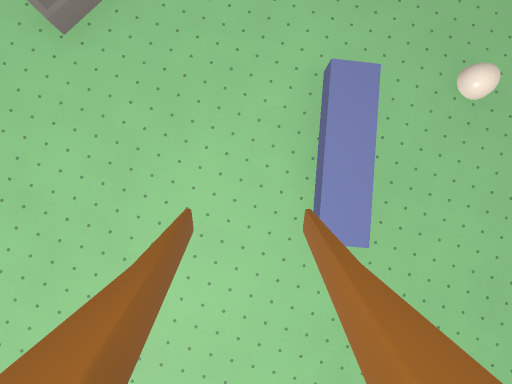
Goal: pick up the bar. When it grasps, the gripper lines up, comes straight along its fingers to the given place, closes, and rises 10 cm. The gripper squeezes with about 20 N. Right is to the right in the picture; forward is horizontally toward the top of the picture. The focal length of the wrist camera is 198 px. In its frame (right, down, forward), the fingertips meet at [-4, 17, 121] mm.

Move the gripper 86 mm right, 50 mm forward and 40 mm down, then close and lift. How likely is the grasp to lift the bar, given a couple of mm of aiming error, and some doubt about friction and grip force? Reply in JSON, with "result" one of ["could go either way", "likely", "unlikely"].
{"result": "could go either way"}

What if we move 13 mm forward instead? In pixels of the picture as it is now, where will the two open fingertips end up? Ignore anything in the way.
[192, 198] and [303, 199]

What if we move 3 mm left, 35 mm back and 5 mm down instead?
[189, 274] and [297, 273]

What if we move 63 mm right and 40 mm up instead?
[319, 228] and [477, 228]
